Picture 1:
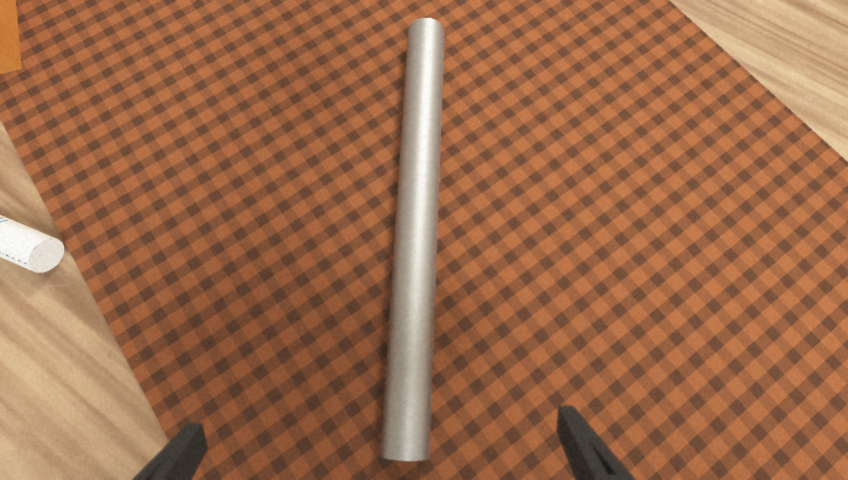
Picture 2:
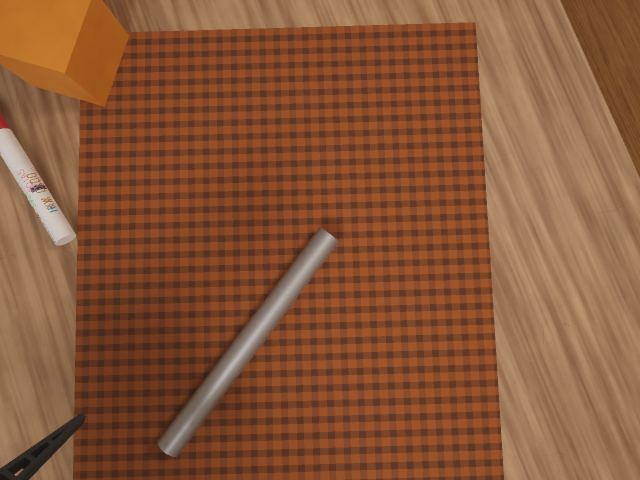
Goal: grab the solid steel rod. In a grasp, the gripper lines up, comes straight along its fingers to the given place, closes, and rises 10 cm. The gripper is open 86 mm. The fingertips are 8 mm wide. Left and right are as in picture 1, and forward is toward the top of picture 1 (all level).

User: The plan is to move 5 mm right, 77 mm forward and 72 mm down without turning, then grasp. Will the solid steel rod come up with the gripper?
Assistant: Yes.

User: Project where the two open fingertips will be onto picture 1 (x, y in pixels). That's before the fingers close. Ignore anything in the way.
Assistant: [314, 229] and [508, 221]

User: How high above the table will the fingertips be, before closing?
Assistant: 9 mm

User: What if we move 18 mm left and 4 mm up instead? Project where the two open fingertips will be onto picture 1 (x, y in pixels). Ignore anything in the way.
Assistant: [122, 437] and [487, 420]
